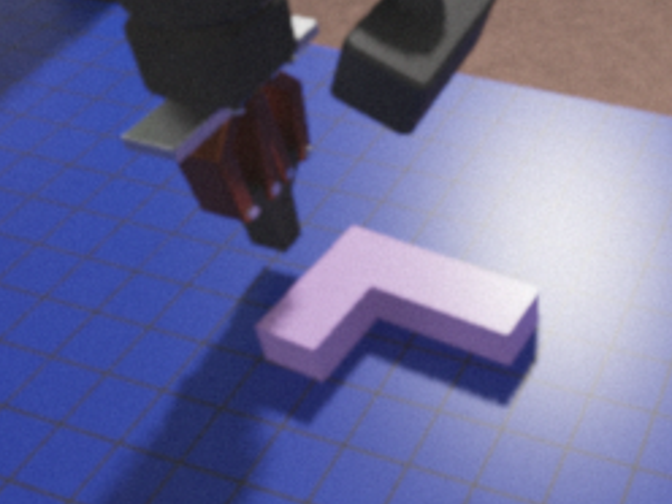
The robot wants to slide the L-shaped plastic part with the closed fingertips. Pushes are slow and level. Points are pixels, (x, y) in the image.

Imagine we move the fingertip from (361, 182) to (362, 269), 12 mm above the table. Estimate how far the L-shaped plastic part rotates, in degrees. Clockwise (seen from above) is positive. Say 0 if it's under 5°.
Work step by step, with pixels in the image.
In the image, it goes mostly down.
The center of mass is at (396, 301). Projected to the push's height, it's at (395, 296).
The push's line passes left of the center of mass.
Pushing down, left of the center of mass, turns it counterclockwise.
Answer: -21
